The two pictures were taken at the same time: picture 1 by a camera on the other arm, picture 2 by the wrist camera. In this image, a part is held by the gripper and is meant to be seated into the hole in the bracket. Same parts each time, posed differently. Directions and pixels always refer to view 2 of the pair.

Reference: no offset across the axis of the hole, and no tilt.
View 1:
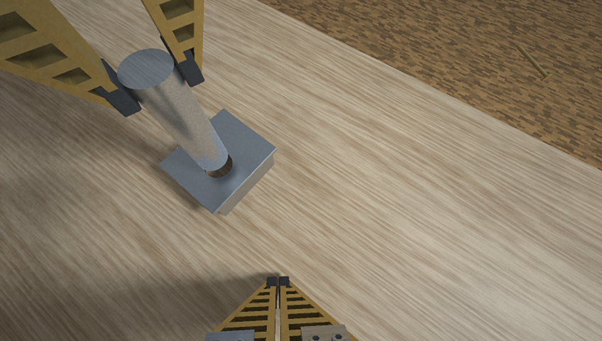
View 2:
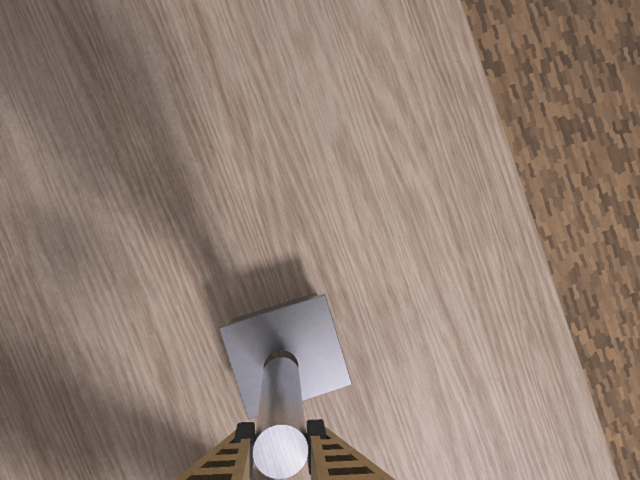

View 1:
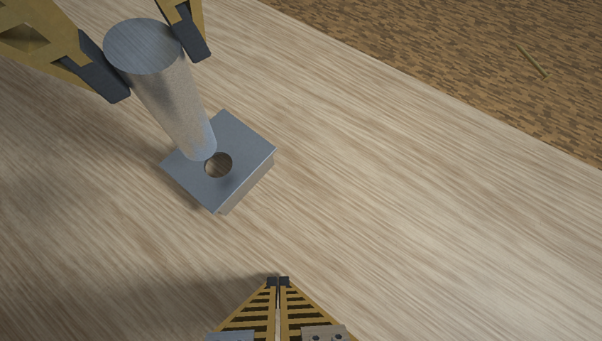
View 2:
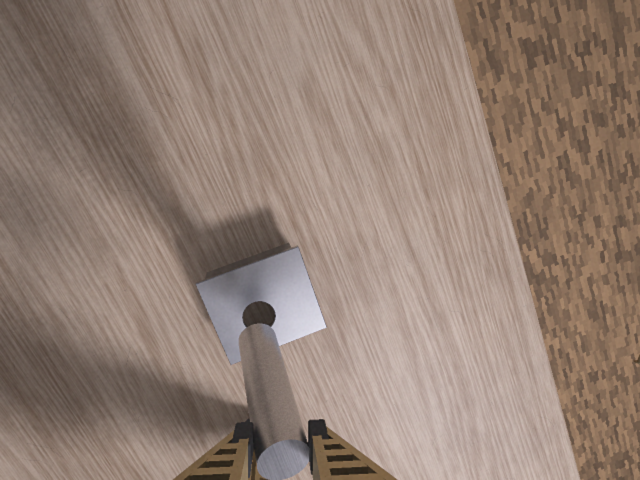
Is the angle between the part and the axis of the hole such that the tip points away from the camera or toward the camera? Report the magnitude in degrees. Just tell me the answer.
11° toward

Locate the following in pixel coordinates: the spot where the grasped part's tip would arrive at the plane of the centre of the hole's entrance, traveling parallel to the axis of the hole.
(255, 317)

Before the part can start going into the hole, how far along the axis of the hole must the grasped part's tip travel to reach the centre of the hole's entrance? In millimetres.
28.3 mm

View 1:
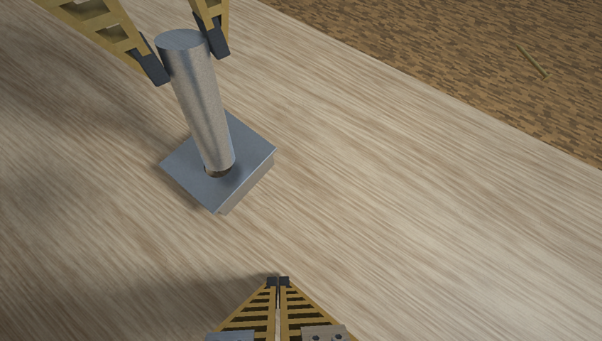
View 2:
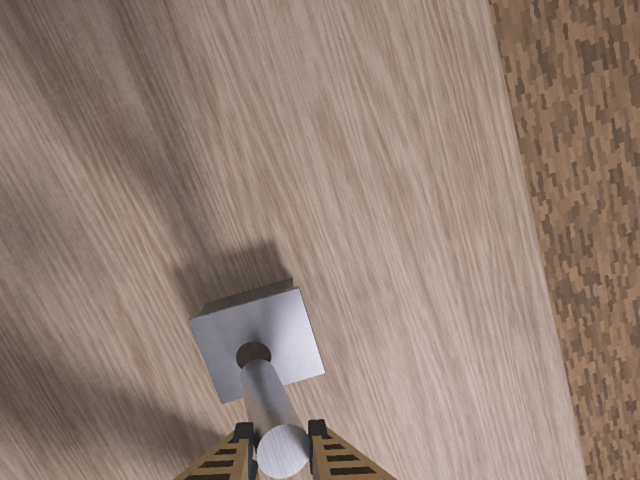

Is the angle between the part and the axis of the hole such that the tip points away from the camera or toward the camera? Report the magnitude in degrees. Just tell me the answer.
13° away

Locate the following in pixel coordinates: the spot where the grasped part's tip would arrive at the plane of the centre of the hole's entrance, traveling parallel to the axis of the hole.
(259, 364)

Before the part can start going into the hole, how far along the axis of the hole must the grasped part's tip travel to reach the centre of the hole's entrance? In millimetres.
12.1 mm
